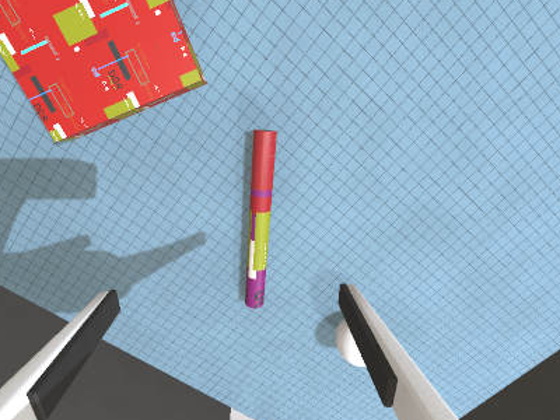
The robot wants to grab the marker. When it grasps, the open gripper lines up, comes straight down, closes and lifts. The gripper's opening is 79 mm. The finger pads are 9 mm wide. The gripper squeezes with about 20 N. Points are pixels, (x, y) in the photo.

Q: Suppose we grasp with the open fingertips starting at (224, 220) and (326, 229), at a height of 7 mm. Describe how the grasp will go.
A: It's held firmly, and lifts cleanly.
